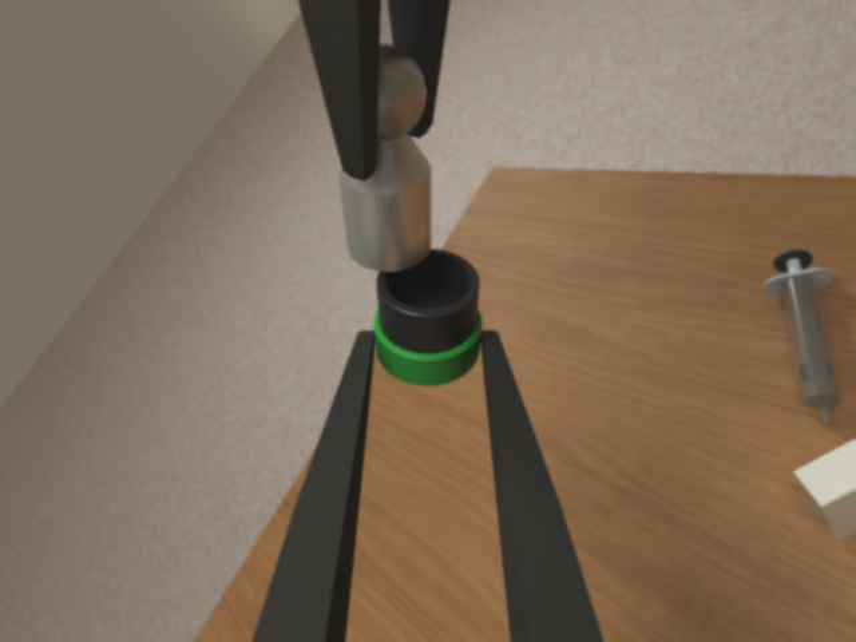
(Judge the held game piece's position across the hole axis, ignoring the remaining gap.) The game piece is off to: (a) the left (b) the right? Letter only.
a

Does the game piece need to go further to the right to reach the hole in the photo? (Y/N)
Y

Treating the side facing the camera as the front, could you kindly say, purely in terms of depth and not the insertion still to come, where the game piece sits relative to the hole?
Behind it

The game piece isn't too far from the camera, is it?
Yes, it is.

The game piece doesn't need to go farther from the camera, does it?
No, it doesn't.
